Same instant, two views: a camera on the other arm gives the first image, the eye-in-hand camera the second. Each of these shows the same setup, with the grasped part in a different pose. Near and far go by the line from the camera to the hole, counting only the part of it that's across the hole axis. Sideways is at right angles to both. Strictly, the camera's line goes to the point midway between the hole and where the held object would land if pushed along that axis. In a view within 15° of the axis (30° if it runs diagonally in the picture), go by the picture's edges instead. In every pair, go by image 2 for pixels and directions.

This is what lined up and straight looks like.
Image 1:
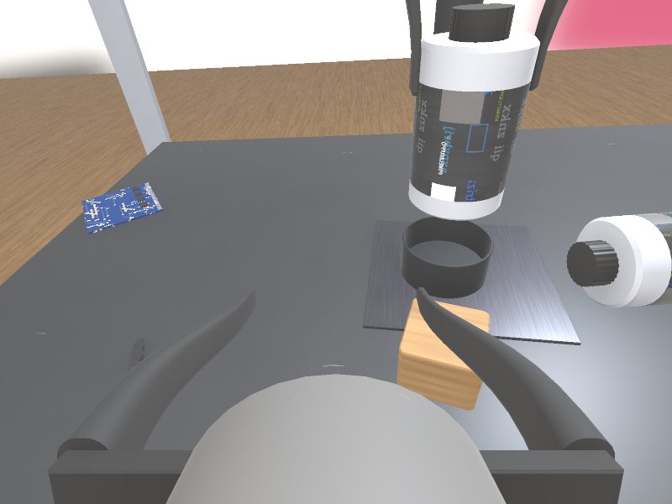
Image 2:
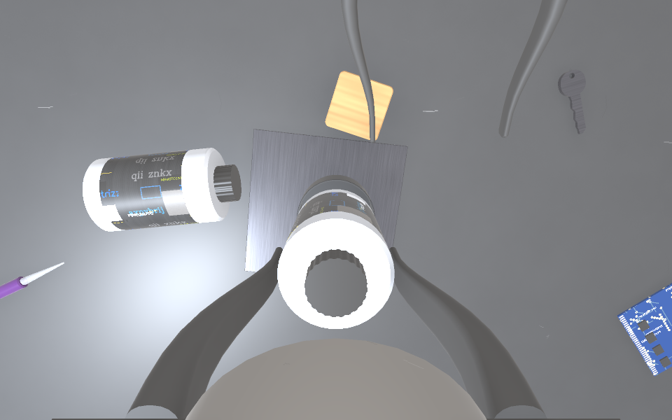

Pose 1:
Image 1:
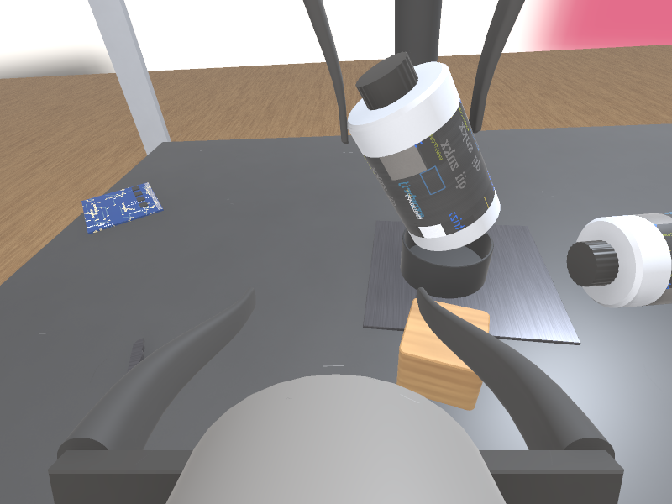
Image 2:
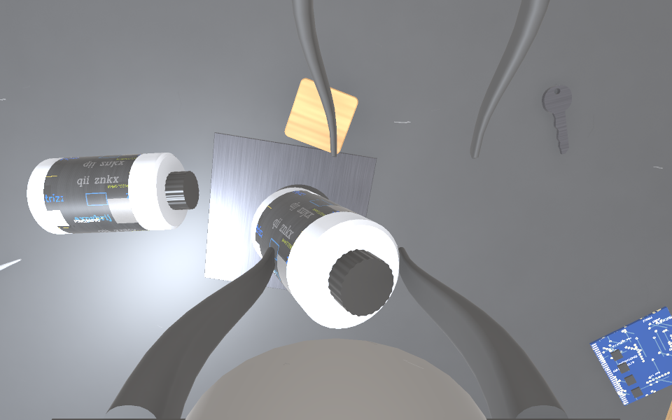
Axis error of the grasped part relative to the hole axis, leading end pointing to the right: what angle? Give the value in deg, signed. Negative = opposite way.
-25

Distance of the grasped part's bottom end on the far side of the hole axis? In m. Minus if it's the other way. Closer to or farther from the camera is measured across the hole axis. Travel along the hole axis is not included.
-0.0091

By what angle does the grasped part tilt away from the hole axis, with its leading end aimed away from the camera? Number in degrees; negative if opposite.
+13

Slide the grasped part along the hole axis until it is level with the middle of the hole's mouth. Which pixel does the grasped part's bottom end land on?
[295, 218]

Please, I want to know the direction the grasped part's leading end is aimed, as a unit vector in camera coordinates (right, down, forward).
[-0.44, -0.23, 0.87]

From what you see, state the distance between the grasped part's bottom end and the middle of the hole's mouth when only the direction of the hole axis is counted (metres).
0.0201
